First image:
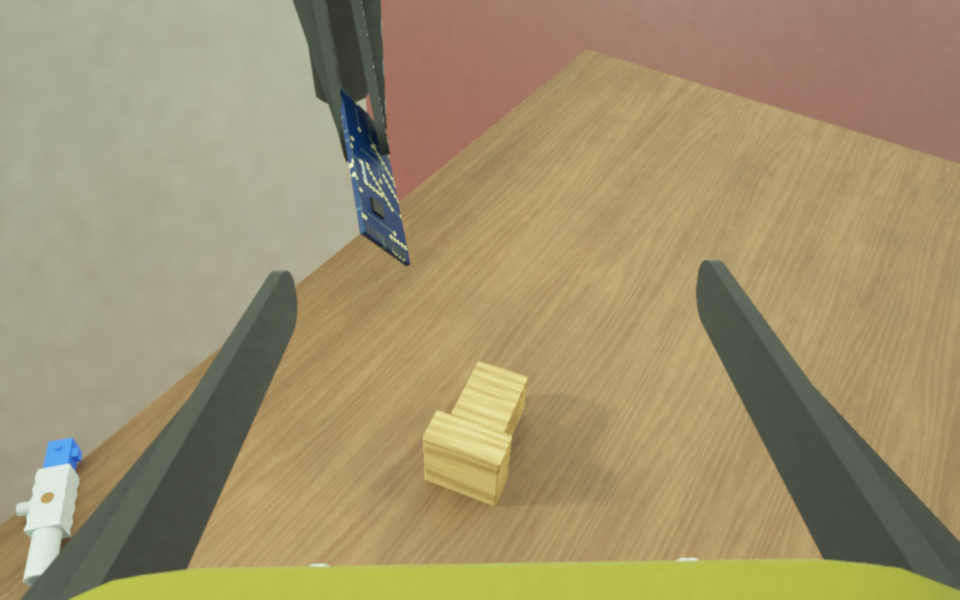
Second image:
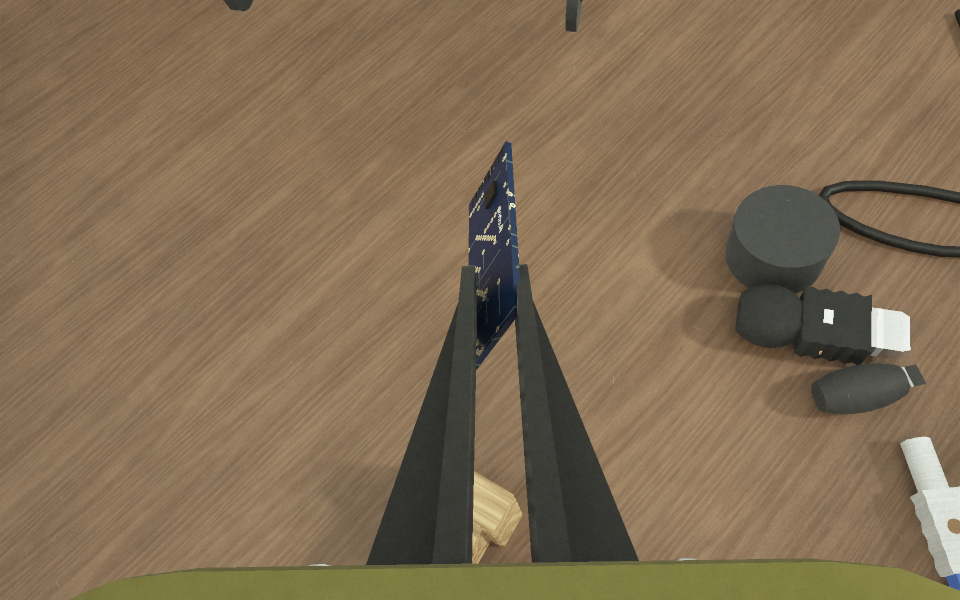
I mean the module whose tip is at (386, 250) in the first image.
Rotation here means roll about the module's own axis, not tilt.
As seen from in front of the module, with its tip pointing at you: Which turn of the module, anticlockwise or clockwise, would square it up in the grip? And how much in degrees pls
Clockwise, 26.5°
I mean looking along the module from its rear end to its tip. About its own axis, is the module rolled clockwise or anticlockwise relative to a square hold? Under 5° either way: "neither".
Clockwise
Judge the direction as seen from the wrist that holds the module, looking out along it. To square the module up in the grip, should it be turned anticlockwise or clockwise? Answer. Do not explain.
Anticlockwise
